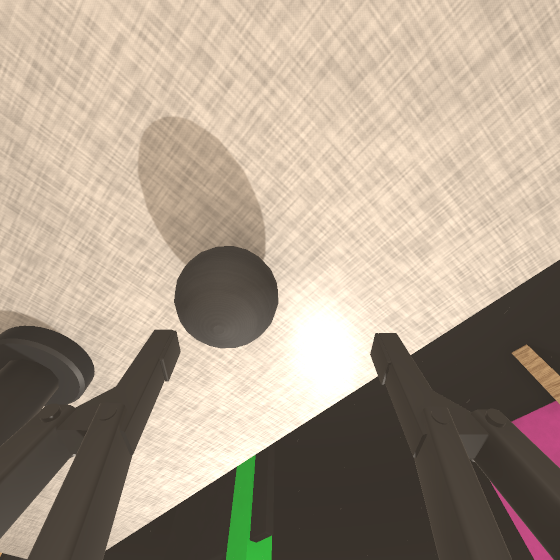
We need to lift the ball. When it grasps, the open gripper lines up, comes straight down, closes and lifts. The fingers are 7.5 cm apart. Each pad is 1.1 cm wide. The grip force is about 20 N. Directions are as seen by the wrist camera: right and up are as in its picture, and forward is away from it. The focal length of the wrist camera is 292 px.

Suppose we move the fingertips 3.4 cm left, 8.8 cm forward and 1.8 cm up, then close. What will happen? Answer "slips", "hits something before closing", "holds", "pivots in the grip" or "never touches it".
holds

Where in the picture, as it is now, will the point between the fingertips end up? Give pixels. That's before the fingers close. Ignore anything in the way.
(227, 289)

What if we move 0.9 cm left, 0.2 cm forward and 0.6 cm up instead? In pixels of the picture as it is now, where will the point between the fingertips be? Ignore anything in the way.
(253, 326)

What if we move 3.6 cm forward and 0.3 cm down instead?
(276, 332)

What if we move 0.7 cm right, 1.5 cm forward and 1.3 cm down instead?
(292, 364)

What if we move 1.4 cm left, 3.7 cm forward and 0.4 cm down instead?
(250, 335)

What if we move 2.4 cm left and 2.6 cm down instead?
(215, 408)

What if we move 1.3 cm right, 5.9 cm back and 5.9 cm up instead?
(341, 93)

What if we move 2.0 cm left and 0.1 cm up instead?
(224, 340)

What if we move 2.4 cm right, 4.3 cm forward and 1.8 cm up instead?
(321, 291)
